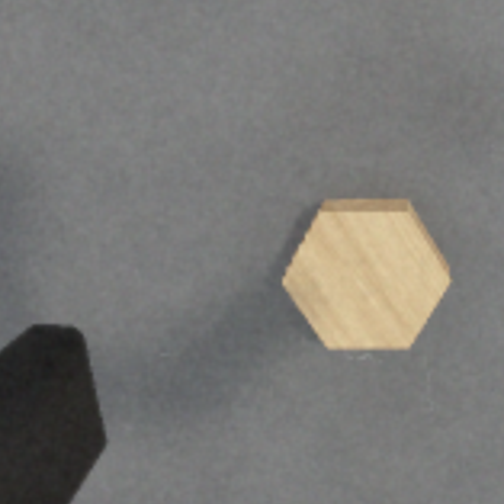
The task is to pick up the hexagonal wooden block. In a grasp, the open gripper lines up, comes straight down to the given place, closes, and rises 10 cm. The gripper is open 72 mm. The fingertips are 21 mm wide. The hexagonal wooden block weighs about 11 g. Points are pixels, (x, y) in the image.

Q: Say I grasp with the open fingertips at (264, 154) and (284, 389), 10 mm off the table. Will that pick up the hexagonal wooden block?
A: No.
